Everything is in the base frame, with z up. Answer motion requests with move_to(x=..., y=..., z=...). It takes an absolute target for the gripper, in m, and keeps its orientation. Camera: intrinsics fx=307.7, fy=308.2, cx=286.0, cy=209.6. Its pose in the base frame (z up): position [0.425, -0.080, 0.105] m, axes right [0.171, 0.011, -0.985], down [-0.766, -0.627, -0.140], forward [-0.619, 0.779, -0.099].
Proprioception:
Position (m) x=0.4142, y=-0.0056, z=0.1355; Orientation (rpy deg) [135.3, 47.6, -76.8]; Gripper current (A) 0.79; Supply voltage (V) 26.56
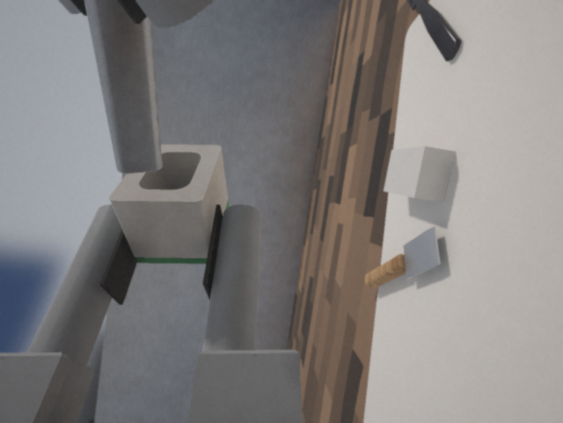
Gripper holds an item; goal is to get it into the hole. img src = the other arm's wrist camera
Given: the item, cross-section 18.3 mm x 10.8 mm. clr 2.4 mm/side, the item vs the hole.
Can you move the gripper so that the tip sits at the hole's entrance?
move_to(x=0.4040, y=0.0053, z=0.1299)
